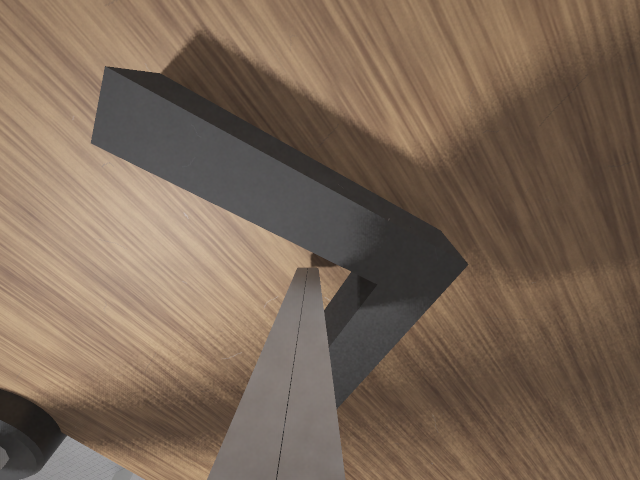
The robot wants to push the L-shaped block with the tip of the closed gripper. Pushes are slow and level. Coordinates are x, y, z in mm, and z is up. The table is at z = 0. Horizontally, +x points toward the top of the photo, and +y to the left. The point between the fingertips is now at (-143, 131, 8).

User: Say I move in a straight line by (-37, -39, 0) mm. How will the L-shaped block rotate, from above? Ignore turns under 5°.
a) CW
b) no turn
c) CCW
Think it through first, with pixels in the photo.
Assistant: The push goes from (308, 272) to (376, 327).
In the photo, it goes mostly right.
The center of mass is at (314, 285). Projected to the push's height, it's at (315, 275).
The push's line passes through the center of mass.
Pushing right, through the center of mass, slides it with almost no turn.
Answer: b

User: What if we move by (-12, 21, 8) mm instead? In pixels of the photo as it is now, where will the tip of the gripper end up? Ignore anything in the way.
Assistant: (266, 299)

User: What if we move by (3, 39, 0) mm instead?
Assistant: (234, 266)
